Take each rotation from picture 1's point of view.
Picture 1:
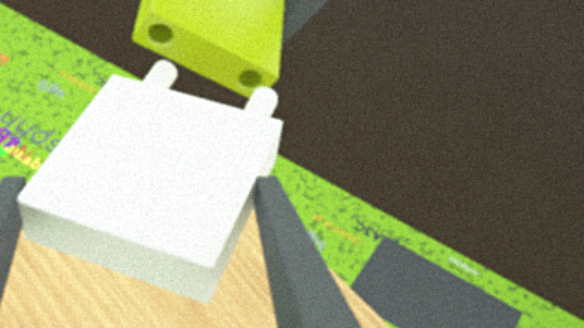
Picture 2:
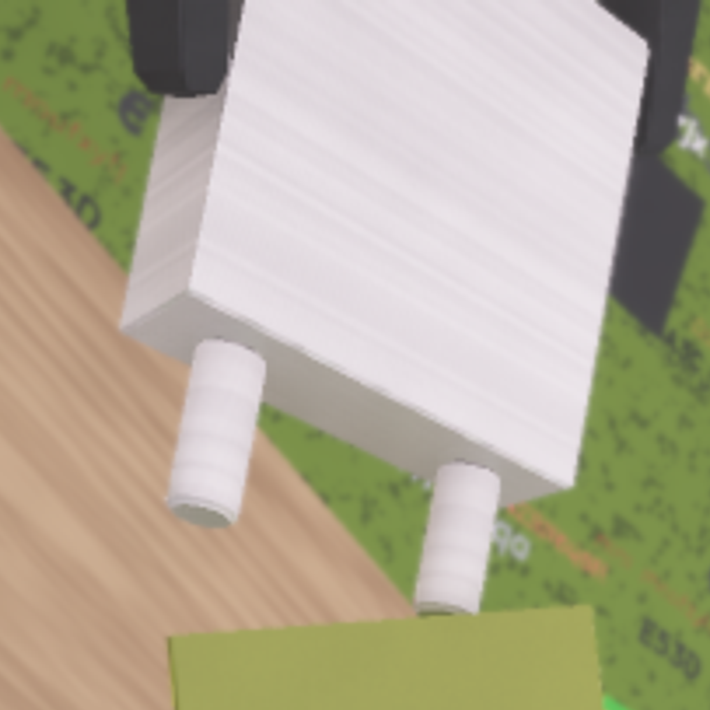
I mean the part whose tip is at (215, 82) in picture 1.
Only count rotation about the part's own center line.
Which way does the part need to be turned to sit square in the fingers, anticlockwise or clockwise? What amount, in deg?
Anticlockwise, 1°
